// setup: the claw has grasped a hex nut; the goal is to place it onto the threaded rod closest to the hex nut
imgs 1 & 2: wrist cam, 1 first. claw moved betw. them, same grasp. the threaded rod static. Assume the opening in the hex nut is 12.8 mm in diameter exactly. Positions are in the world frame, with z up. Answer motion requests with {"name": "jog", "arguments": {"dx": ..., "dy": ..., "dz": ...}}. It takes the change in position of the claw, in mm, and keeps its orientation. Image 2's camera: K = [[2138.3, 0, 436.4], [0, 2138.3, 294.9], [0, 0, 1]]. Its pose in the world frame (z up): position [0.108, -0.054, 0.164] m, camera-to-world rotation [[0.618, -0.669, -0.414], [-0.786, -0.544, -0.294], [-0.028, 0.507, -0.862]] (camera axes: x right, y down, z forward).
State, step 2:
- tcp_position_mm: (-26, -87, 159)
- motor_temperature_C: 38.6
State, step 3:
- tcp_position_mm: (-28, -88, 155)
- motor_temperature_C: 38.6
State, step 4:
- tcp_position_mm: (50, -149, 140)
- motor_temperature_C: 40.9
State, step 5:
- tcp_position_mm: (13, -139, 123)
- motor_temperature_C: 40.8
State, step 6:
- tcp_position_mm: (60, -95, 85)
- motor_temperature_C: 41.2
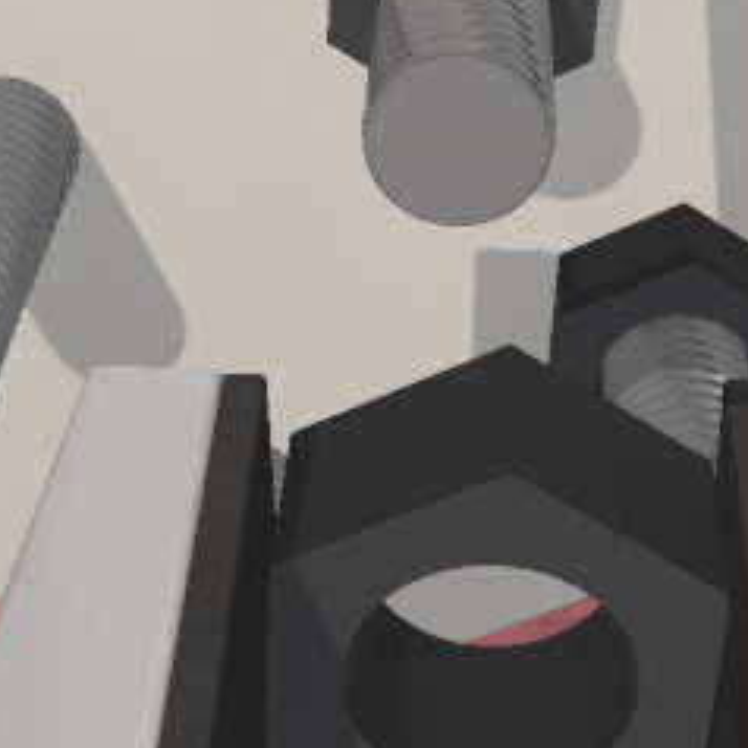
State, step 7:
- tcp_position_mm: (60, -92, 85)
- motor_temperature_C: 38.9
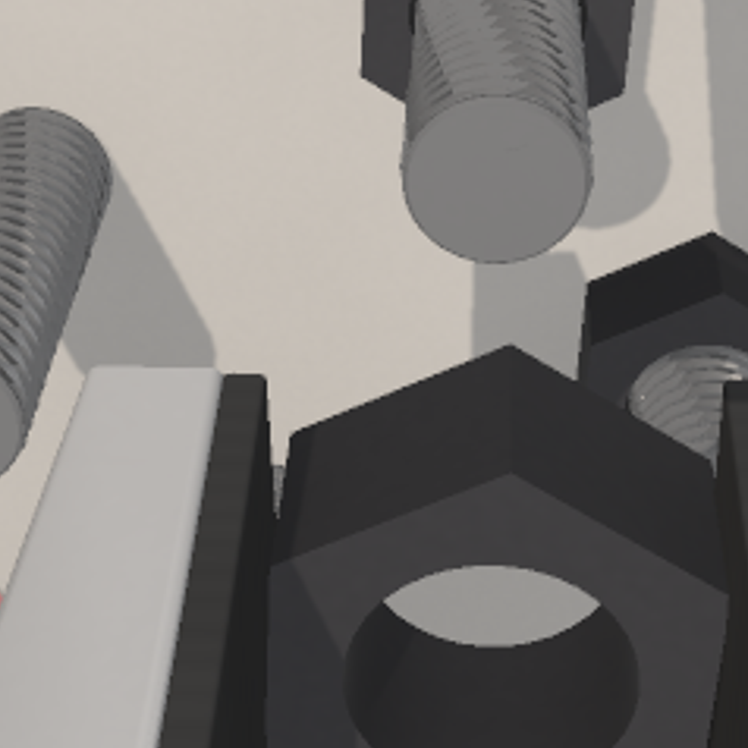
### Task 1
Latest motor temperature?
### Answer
38.9 C

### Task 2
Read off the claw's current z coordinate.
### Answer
85 mm

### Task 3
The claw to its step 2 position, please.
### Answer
{"name": "jog", "arguments": {"dx": -86, "dy": 5, "dz": 74}}

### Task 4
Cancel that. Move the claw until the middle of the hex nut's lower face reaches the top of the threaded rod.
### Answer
{"name": "jog", "arguments": {"dx": 1, "dy": 0, "dz": -35}}
